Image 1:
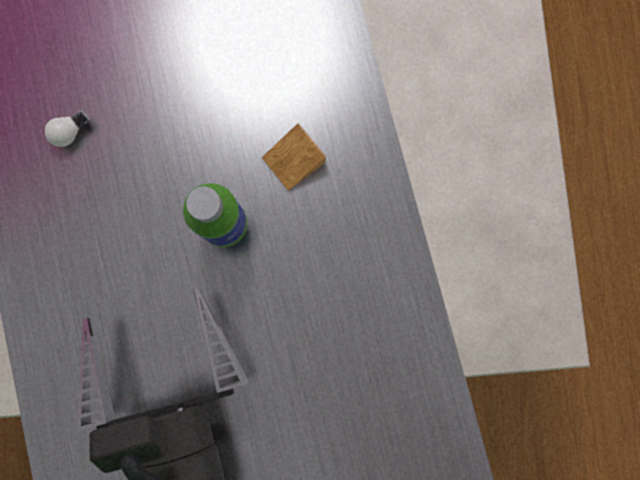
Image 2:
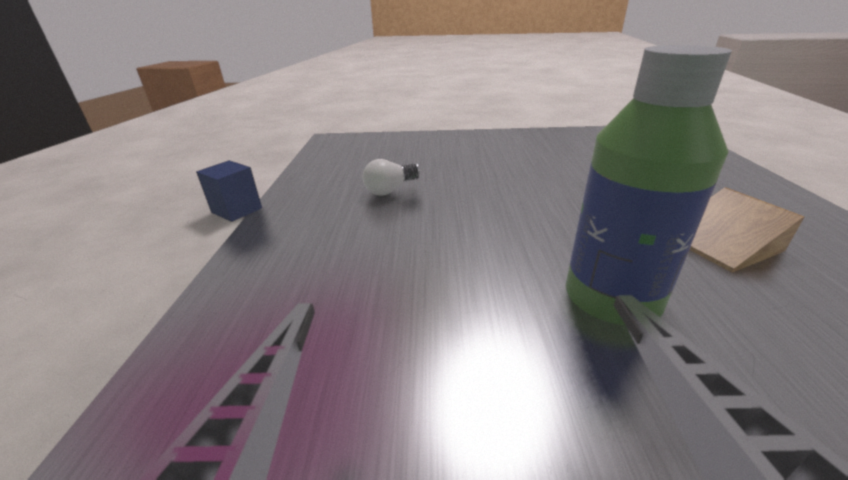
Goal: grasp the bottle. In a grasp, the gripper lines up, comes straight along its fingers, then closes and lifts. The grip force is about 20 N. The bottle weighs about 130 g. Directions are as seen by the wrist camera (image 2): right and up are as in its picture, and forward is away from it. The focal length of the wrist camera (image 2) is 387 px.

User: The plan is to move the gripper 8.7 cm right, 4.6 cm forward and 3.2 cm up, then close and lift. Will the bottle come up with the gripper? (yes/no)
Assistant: yes

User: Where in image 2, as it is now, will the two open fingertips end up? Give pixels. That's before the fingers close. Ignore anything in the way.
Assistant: (534, 219) and (757, 213)

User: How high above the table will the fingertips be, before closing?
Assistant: 5.0 cm

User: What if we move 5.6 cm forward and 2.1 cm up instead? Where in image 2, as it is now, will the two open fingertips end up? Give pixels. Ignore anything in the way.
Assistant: (347, 244) and (556, 238)

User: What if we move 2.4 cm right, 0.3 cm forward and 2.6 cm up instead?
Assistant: (386, 231) and (679, 223)

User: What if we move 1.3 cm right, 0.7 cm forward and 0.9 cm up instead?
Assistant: (356, 279) and (641, 272)

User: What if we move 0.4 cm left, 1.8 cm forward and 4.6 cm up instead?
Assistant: (315, 179) and (579, 172)
